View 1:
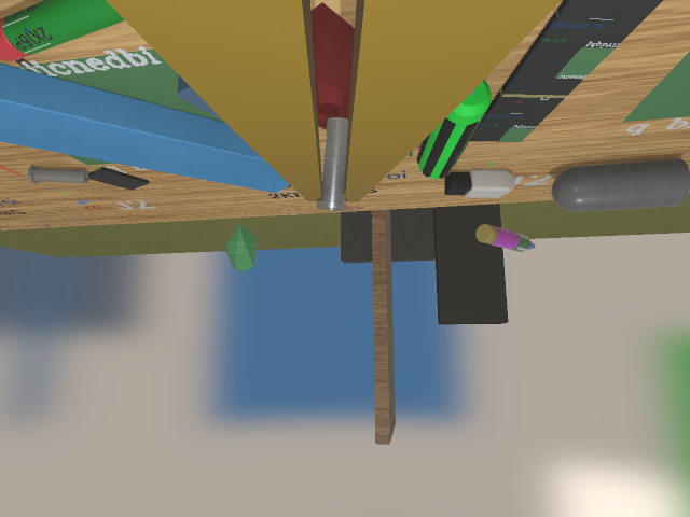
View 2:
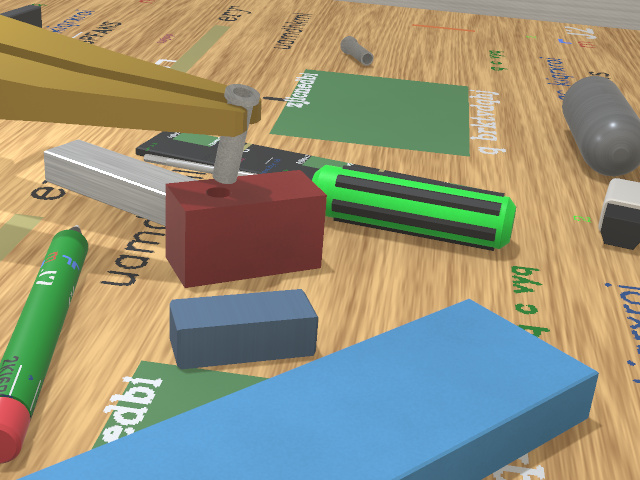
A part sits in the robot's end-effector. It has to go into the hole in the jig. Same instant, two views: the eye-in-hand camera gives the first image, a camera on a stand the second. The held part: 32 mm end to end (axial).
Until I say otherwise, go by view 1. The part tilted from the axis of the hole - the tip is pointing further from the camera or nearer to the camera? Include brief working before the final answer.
If it were straight, the part would be seen about 62° from end-on
It's seen about 74° from end-on
Its rear end leans 74 - 62 = 12° further from the camera, so its tip points nearer to the camera
So: Nearer

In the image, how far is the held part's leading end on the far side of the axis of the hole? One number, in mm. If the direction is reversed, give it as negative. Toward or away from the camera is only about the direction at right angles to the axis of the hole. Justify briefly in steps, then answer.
View 1: tip at [338, 120], hole at [328, 109]
View 2: tip at [224, 177], hole at [218, 192]
Let g be the gap along the axis, d the offset away from view 1's camera, and s the offset to the right in view 1
s ≈ 3.7 mm
In view 1 it looks 3.7 mm out along the axis: 0.87 g + 0.49 d - 0.01 s = 3.7
In view 2 it looks 1.8 mm across the axis (right is positive): 0.91 d + 0.41 s = 1.8
Solving: g = 4.1 mm, d = 0.3 mm
So: 0.3

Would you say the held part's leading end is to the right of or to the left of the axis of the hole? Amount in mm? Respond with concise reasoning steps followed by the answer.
Tip at [338, 120], hole at [328, 109]
Gap along the axis ≈ 4.1 mm
Pushed straight in, it lands at [338, 110]
Its miss has a component of 10.4 px to the right
Scale that way ≈ 2.78 px/mm
Offset = 10.4 / 2.78 = 3.7 mm
So: 3.7 mm right

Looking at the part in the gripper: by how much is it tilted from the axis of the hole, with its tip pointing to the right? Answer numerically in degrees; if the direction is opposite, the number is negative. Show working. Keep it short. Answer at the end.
Tip at [338, 120]
30 mm back along its center line: [332, 204]
If it were straight, that would be at [338, 201]
The difference has a component of 6.9 px to the left
At about 2.83 px/mm, that's 6.9 / 2.83 = 2.4 mm
Its rear end leans asin(2.4 / 30) = 5° that way, so its tip points to the right
So: 5

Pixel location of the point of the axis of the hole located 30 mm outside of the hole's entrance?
[328, 189]

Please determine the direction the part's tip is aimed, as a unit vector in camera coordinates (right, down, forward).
[0.08, -1.00, -0.03]

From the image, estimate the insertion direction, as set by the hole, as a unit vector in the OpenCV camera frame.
[0.00, -0.98, 0.18]

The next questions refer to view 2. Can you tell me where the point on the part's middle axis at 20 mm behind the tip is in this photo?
[235, 124]

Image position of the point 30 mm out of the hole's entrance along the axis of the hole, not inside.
[220, 105]

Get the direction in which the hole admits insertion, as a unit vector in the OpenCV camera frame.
[-0.07, 0.90, 0.43]

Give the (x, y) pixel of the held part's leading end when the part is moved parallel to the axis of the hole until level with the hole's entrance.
[224, 188]

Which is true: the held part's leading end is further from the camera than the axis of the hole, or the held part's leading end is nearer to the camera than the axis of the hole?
Further
